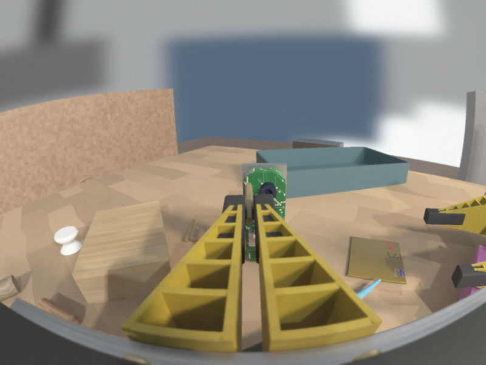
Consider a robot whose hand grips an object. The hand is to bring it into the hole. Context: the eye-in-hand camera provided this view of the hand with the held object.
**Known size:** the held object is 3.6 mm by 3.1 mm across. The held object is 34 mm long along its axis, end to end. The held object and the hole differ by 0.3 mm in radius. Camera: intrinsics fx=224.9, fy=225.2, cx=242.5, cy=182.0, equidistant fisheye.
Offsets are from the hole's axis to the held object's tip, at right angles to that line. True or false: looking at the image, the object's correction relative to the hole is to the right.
True
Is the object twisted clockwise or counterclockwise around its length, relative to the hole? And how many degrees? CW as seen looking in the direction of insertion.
Unclear from this view: somewhere between 31.0° clockwise and 7.0° counterclockwise. A closer look or another angle would help.
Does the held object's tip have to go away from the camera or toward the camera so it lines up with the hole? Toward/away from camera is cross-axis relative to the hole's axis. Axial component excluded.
away
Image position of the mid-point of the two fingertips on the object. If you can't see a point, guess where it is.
[249, 203]
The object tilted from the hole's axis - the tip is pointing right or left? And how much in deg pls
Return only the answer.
left, 3.5°
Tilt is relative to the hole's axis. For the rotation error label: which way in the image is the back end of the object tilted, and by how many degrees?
Right, 3.5°
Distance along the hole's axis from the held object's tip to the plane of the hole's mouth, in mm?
1 mm
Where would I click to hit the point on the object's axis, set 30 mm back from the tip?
[249, 215]
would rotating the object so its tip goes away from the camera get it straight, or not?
yes
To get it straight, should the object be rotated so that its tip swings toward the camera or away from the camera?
Away from the camera
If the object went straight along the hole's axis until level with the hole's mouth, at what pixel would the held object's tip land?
[248, 184]
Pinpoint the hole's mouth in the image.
[268, 193]
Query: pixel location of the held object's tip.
[248, 185]
